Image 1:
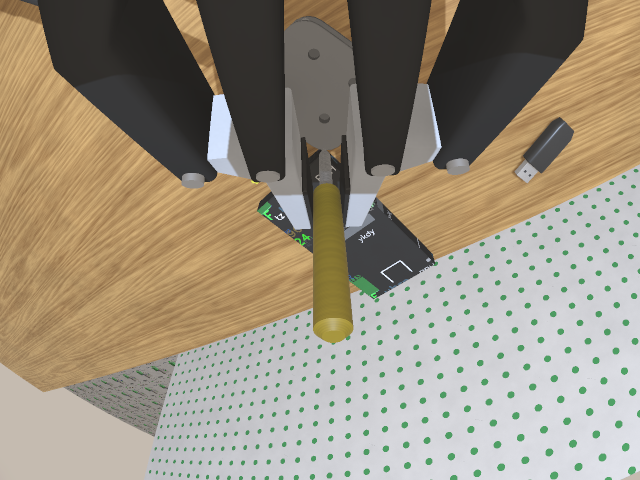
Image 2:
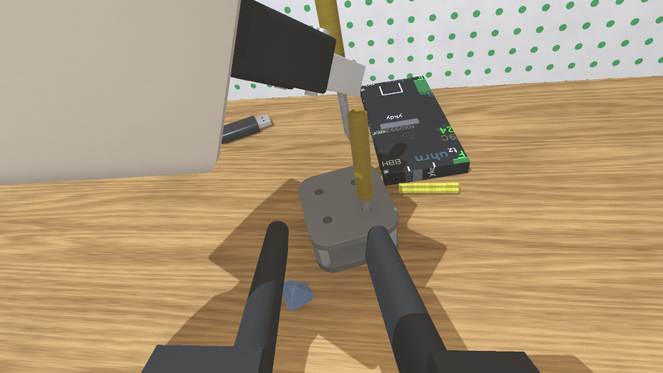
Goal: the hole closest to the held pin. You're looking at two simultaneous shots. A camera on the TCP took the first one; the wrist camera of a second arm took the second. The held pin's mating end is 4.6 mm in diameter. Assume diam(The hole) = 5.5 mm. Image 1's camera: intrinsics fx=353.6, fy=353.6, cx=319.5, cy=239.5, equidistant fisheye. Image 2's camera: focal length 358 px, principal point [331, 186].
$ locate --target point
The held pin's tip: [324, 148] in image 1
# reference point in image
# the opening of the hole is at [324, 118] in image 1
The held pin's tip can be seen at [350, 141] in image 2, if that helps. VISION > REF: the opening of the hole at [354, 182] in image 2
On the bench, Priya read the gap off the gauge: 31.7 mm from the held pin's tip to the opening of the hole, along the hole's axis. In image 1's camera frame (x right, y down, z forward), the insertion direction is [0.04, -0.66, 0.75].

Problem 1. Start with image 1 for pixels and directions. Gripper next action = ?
Swing the held pin's rear end 3° left, pivoting on its tip. Move the held pin 1.0 mm left and 1.1 mm toward the camera. Then slide it straight in.
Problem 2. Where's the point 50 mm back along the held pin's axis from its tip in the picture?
[328, 222]
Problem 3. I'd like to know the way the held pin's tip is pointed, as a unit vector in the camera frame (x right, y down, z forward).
[-0.01, -0.66, 0.75]
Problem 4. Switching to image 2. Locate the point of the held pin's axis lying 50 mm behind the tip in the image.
[335, 56]
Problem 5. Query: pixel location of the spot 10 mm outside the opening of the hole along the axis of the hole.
[353, 170]
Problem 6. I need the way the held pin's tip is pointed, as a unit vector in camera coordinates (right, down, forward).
[0.17, 0.71, 0.68]
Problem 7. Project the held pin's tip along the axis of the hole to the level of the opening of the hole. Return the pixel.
[354, 180]
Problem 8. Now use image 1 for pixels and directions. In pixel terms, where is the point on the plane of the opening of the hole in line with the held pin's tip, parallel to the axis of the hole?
[326, 120]
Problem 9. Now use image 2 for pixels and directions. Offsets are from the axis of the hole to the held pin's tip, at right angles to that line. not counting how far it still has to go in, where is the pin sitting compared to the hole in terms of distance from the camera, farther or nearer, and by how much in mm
farther, 1.5 mm
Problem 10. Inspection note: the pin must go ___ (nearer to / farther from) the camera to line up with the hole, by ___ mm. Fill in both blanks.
Nearer to, 1.5 mm
